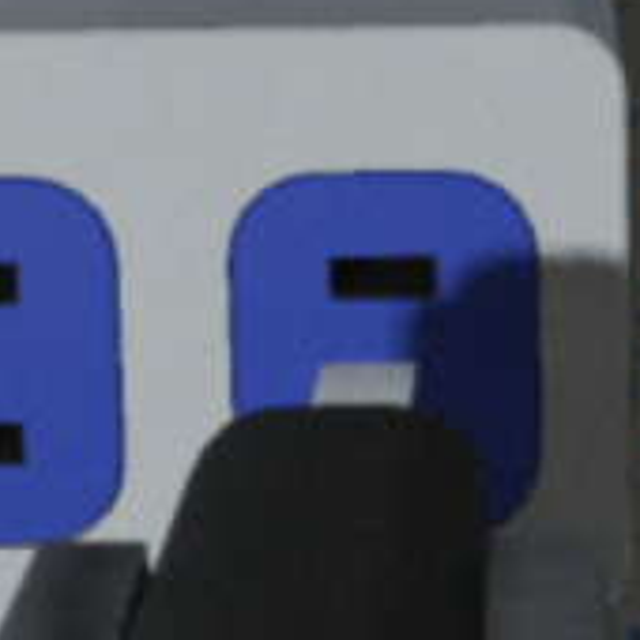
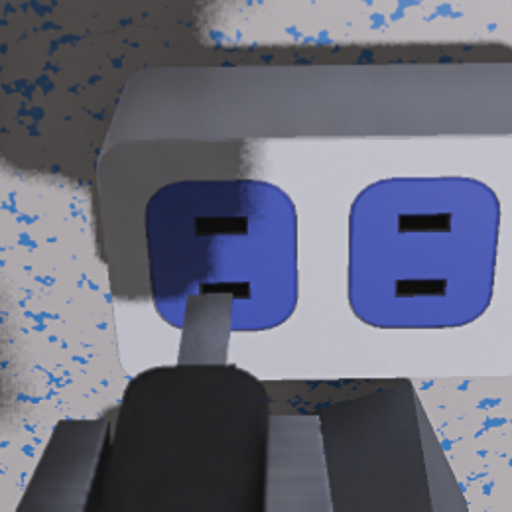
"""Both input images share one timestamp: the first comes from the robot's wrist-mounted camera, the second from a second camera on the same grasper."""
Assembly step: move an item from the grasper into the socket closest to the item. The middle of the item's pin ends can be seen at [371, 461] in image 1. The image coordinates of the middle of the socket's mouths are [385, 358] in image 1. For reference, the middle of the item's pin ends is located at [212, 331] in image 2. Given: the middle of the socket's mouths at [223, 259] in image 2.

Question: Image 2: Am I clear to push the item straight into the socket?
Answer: Yes. It's lined up and straight, so guide it straight in.
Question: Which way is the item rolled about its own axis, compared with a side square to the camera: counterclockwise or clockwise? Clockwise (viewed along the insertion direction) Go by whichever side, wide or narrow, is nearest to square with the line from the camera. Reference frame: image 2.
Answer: Counterclockwise
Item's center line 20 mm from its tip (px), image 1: [342, 626]
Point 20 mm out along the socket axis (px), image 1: [361, 485]
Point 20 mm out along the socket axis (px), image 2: [213, 348]
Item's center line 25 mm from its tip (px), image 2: [196, 479]
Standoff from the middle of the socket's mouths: 16.7 mm
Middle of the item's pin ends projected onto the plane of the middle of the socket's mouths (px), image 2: [220, 259]
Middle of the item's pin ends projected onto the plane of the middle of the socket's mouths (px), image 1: [390, 358]
